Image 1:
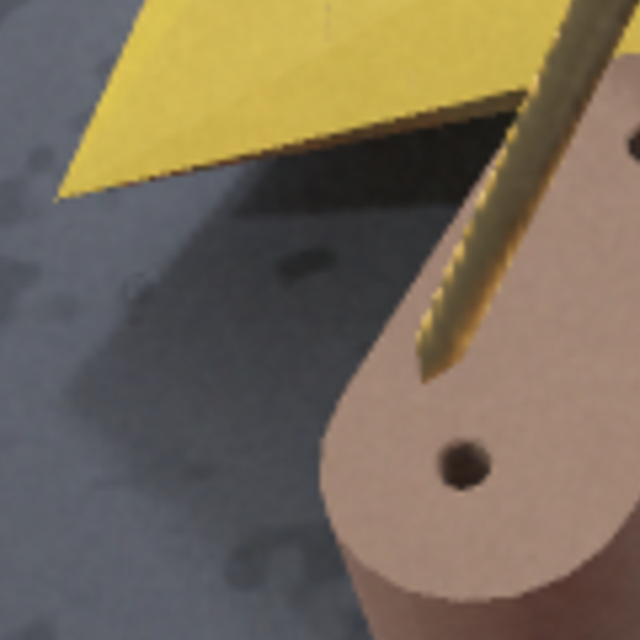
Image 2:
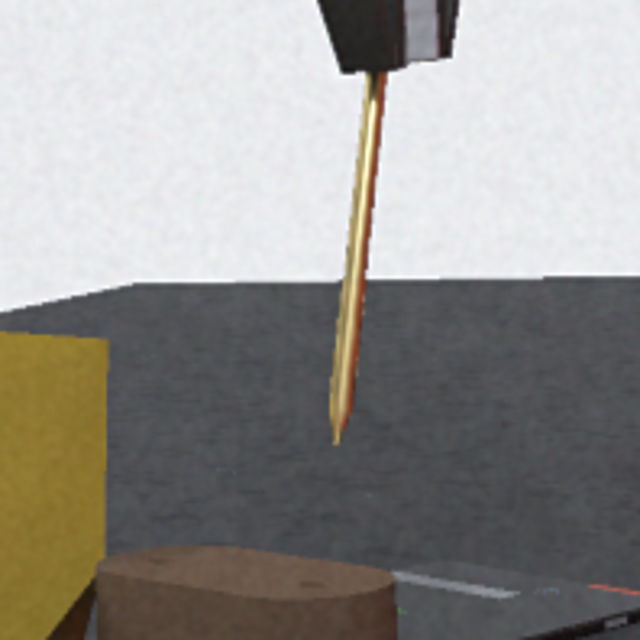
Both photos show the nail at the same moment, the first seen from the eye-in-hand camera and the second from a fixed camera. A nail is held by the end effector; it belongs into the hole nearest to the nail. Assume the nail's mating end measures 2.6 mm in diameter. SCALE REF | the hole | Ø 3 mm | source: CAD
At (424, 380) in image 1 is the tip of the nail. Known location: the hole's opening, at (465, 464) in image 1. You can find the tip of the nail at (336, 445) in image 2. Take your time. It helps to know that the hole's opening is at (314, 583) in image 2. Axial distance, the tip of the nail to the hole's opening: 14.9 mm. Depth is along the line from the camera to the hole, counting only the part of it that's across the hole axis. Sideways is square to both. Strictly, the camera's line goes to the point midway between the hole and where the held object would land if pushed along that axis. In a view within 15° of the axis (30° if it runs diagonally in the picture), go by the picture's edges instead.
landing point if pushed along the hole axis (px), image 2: (340, 584)

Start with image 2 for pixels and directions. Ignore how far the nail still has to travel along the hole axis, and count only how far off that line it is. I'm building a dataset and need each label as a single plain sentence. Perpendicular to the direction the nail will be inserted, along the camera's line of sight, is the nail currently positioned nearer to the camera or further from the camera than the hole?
It is positioned nearer to the camera.

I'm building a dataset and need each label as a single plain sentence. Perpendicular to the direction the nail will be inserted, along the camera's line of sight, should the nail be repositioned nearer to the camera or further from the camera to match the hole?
It should be repositioned further from the camera.
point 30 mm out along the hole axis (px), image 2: (307, 304)
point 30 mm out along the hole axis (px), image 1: (387, 165)
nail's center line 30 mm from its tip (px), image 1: (583, 47)
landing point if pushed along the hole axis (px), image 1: (460, 512)

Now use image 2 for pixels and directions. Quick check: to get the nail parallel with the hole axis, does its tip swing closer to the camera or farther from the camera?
farther

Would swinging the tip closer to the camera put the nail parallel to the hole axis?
no

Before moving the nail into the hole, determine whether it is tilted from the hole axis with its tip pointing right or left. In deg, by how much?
left, 8°
